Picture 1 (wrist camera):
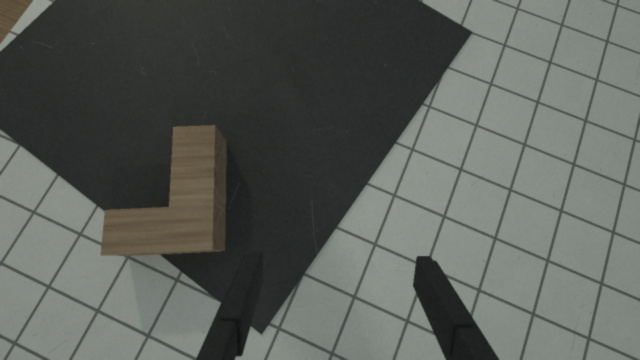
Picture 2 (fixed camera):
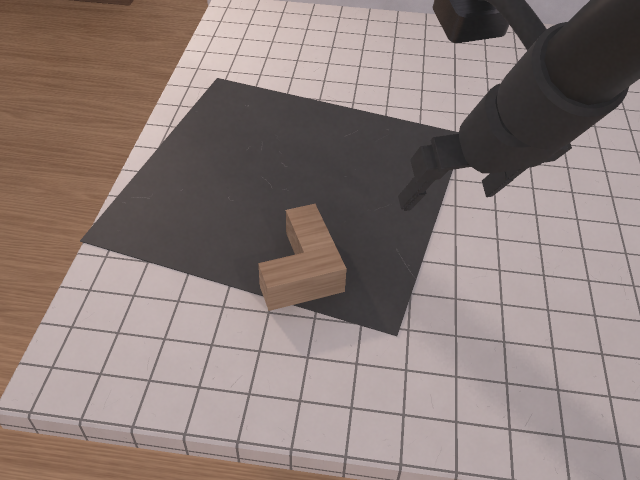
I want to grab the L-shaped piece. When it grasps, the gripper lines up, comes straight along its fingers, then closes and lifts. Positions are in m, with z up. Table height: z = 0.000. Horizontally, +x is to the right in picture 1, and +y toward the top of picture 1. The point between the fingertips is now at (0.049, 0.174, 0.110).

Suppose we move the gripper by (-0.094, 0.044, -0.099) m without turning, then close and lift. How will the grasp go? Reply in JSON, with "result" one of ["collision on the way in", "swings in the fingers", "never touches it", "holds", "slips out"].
{"result": "collision on the way in"}

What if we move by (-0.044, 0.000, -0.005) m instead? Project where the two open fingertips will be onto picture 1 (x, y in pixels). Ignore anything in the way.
(161, 266) and (308, 270)

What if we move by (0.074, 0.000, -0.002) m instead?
(439, 266) and (586, 271)
